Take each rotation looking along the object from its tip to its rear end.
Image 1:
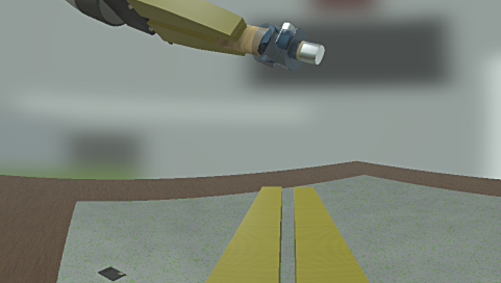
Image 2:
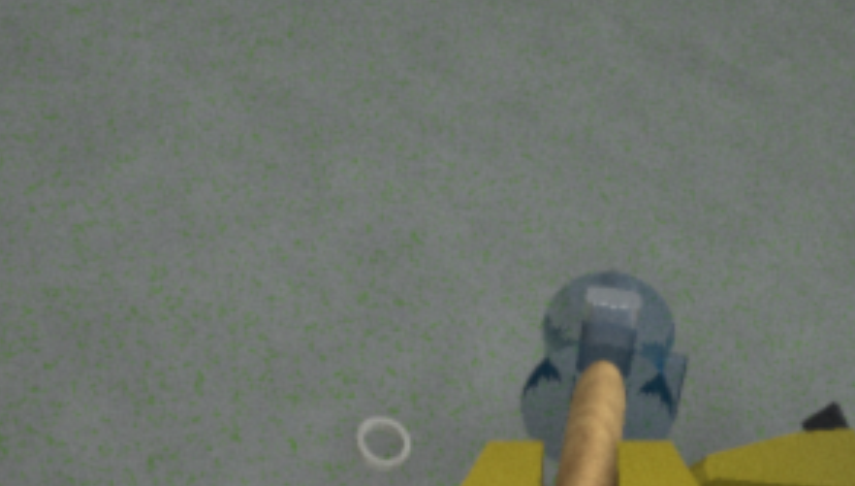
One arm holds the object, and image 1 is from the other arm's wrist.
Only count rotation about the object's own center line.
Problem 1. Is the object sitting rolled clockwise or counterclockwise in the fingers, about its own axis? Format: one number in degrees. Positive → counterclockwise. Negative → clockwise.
7
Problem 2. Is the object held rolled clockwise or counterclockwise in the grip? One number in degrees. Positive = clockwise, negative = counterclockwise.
-7
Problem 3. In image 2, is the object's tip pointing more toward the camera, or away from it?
Away
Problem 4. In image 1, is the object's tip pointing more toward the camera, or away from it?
Toward
